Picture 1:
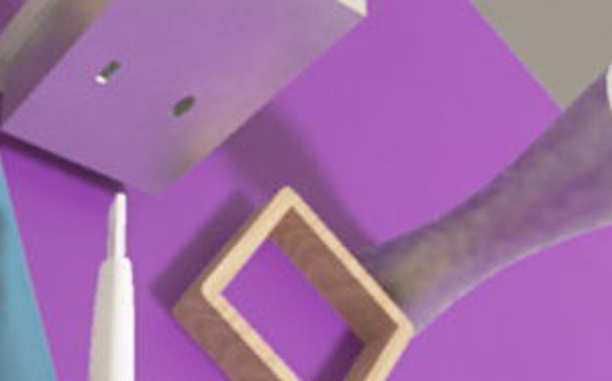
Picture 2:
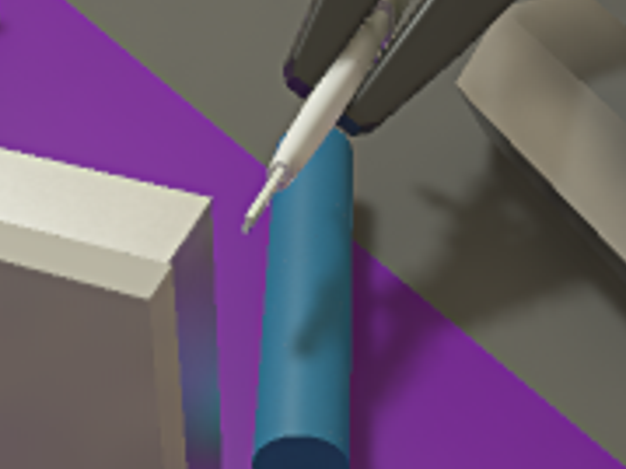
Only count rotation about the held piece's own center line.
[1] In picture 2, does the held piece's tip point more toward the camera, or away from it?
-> Toward
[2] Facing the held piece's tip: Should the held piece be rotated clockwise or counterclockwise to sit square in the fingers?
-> Clockwise
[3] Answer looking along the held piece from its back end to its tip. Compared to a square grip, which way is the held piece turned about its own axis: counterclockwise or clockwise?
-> Clockwise
